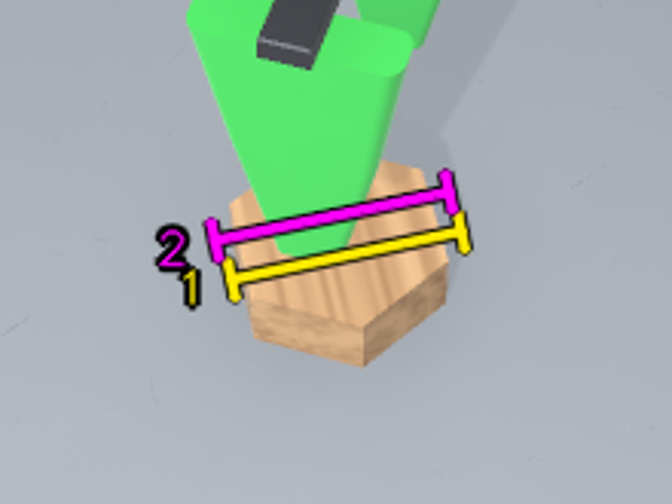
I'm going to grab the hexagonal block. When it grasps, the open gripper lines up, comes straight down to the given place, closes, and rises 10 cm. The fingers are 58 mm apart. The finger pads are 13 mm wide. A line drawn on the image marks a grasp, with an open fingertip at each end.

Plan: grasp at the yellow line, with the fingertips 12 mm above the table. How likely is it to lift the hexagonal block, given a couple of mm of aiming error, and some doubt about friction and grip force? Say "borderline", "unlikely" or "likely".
likely
